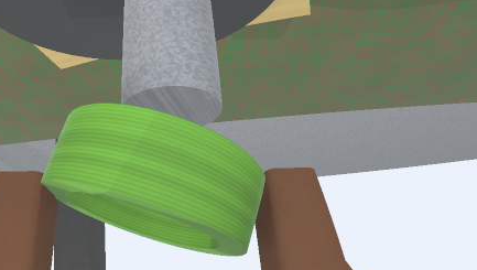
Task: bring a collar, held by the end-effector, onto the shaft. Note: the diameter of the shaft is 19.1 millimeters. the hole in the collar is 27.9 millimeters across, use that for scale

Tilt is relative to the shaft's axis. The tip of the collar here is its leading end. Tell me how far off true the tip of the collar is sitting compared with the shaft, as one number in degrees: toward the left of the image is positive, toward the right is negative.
-18.9°

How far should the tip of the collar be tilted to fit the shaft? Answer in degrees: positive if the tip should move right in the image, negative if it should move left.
-18.9°

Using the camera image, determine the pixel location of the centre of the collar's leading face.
(164, 156)

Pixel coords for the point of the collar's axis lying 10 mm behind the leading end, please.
(146, 208)

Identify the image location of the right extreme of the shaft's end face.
(222, 110)

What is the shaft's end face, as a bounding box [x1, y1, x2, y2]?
[121, 85, 222, 131]

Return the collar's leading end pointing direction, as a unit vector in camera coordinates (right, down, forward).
[0.31, -0.90, 0.31]

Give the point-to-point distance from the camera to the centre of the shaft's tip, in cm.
7.6 cm

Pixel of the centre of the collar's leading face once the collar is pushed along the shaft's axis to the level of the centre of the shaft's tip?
(163, 111)
